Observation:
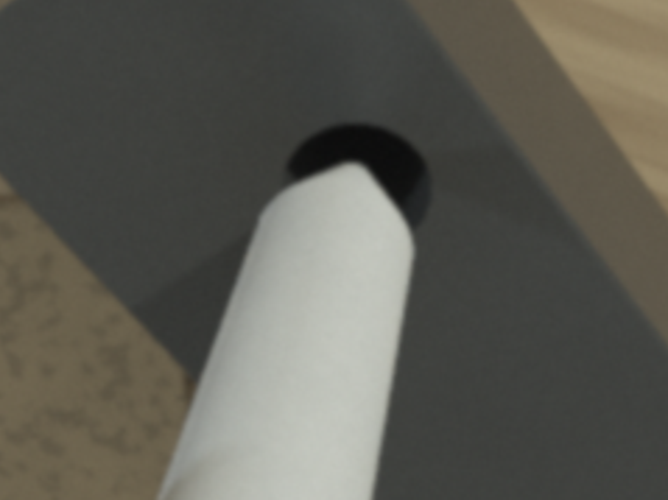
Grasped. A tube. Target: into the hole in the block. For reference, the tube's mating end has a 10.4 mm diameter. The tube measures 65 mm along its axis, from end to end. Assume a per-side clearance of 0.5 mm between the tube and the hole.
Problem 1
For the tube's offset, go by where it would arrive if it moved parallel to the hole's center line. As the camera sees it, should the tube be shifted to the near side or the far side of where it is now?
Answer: the far side
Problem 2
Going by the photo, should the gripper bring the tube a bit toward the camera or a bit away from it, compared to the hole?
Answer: A bit away from the camera, 2.9 mm.
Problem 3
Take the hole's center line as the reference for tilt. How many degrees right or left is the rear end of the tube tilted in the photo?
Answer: 5.2° left.
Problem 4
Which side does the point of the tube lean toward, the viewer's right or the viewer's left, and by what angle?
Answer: The viewer's right, 5.2°
